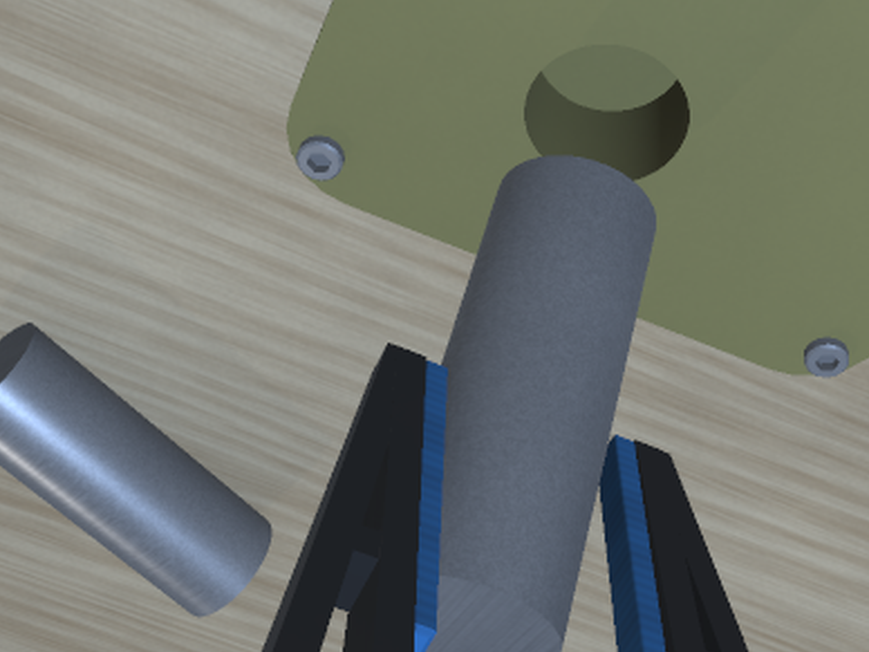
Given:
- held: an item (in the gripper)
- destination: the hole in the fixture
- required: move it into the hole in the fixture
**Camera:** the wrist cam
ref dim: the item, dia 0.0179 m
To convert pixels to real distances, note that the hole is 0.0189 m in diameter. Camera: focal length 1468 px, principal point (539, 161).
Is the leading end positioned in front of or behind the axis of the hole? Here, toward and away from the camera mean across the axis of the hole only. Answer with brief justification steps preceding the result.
Leading end at (576, 211), hole at (606, 116)
Gap along the axis ≈ 11.1 mm
Pushed straight in, it lands at (581, 155)
Its miss has a component of 40.9 px away from the viewer
Scale that way ≈ 7.29 px/mm
Offset = 40.9 / 7.29 = 5.6 mm
So: Behind

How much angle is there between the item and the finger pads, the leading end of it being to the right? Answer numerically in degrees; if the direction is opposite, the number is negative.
+3

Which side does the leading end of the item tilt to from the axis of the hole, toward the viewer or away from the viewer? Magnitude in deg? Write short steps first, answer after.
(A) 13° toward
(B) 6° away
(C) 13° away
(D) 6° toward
Leading end at (576, 211)
30 mm back along its center line: (512, 443)
If it were straight, that would be at (560, 401)
The difference has a component of 53.9 px away from the viewer
At about 7.68 px/mm, that's 53.9 / 7.68 = 7.0 mm
Its rear end leans asin(7.0 / 30) = 13° that way, so its leading end points toward the viewer
So: A

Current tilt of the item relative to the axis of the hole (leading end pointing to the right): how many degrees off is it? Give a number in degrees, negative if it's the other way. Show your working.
Leading end at (576, 211)
30 mm back along its center line: (512, 443)
If it were straight, that would be at (560, 401)
The difference has a component of 45.5 px to the left
At about 10.56 px/mm, that's 45.5 / 10.56 = 4.3 mm
Its rear end leans asin(4.3 / 30) = 8° that way, so its leading end points to the right
So: +8
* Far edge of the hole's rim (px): (601, 183)
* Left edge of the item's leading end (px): (497, 197)
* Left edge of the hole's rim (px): (524, 110)
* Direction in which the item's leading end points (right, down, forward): [0.22, -0.72, 0.66]
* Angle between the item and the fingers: 27°
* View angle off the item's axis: 50°
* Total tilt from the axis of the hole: 16°
